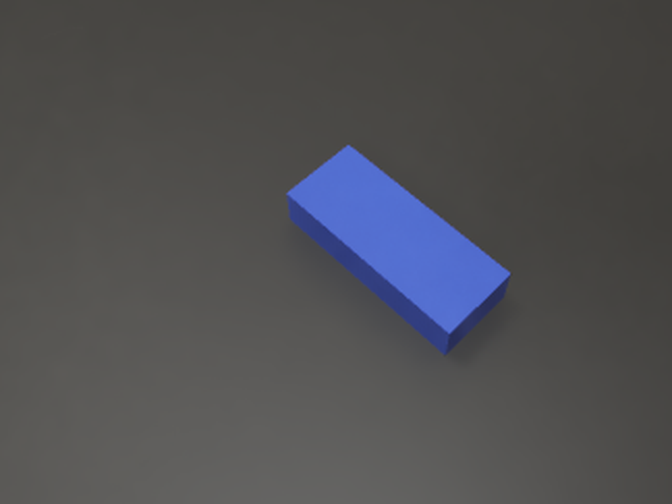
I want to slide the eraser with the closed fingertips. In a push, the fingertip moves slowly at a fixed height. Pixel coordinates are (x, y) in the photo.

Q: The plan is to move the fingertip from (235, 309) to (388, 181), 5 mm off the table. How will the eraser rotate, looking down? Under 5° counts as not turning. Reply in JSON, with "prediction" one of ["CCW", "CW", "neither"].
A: {"prediction": "CW"}
